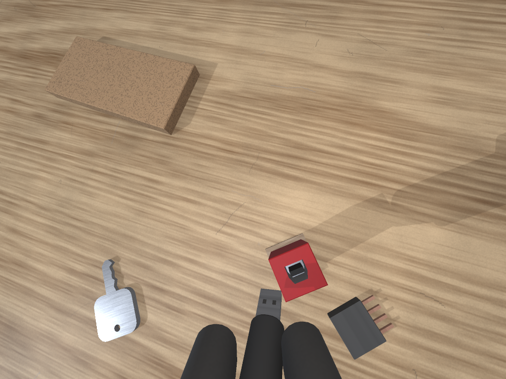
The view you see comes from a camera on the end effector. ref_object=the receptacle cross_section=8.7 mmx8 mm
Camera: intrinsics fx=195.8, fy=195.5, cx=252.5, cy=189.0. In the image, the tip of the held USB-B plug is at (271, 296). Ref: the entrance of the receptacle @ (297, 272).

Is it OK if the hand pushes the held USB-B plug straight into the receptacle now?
Not yet. Tilt the held USB-B plug's rear end 5° right and 32° up in the image, pivoting on its tip. Roll it 23° counterclockwise, as seen from its rear end. Move the held USB-B plug 11.0 mm right and 7.7 mm up in the image. Then push it straight in.
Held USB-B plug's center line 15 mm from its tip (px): (266, 335)
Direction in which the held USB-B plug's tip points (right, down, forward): [0.20, -0.36, 0.91]

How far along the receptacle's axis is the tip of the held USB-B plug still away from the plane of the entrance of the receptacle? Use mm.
Hard to tell when looking along the axis: about 2 to 13 mm. A side view would settle it.
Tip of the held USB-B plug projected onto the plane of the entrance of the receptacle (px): (272, 290)
